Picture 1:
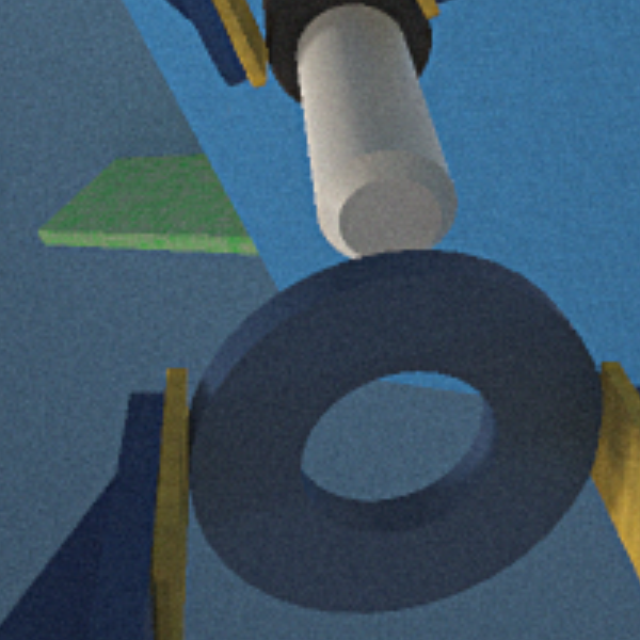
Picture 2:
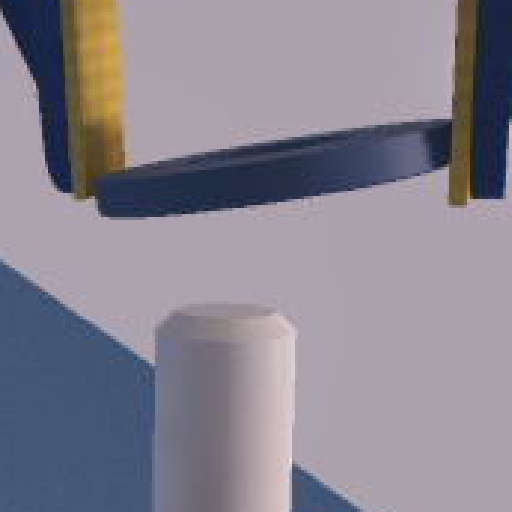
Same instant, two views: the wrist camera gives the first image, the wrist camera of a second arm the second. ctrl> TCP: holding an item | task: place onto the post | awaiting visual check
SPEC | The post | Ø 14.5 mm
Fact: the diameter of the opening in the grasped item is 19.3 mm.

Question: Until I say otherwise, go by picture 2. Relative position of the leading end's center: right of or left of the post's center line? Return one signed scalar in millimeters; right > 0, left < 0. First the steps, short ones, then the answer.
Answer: Leading end at (271, 186), post at (225, 310)
Gap along the axis ≈ 12.3 mm
Pushed straight on, it lands at (268, 291)
Its miss has a component of 42.8 px right
Scale that way ≈ 9.17 px/mm
Offset = 42.8 / 9.17 = 4.7 mm
Answer: 4.7
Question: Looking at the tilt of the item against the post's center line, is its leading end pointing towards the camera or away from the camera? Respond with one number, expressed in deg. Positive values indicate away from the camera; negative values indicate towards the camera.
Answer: 3
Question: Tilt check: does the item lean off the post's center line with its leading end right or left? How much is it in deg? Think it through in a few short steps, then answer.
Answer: Leading end at (271, 186)
10 mm back along its center line: (259, 98)
If it were straight, that would be at (274, 97)
The difference has a component of 14.2 px left
At about 8.96 px/mm, that's 14.2 / 8.96 = 1.6 mm
Its rear end leans asin(1.6 / 10) = 9° that way, so its leading end points right
Answer: 9° right
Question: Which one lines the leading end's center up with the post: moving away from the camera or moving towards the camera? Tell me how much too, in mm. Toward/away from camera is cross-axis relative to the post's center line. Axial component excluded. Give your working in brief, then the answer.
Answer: Picture 2: leading end at (271, 186), post at (225, 310)
Picture 1: leading end at (388, 424), post at (389, 220)
Let g be the gap along the axis, d the offset away from picture 2's camera, and s the offset to the right in picture 2
s ≈ 4.7 mm
In picture 2 it looks 14.4 mm out along the axis: 0.99 g + 0.15 d = 14.4
In picture 1 it looks 19.1 mm out along the axis: 0.61 g + 0.79 d = 19.1
Solving: g = 12.3 mm, d = 14.7 mm
Answer: 14.7 mm towards
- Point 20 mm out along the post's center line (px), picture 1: (422, 362)
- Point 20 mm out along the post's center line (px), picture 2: (229, 112)
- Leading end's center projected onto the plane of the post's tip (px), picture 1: (372, 336)
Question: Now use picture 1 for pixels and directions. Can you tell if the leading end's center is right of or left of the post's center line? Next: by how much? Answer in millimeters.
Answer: 4.2 mm left
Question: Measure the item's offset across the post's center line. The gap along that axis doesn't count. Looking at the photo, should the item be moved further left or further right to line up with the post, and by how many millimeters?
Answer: Further right, 4.2 mm
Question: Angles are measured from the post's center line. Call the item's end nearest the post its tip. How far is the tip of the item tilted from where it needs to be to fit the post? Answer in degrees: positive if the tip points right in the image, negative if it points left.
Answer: -9°
